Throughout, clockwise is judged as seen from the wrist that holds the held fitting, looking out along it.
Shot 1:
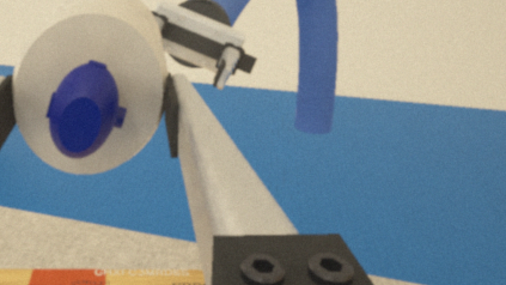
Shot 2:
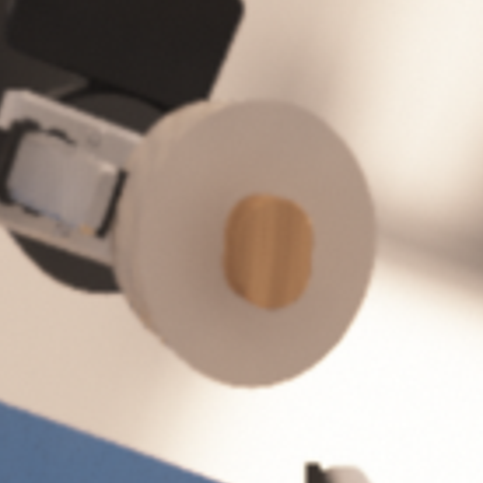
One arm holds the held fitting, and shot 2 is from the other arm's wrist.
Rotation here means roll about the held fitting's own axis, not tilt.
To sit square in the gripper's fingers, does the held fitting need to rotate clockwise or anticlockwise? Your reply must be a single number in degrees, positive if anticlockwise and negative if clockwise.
+18
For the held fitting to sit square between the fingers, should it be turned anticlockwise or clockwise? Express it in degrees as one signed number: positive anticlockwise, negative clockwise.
+18
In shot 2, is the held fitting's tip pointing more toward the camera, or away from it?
Toward
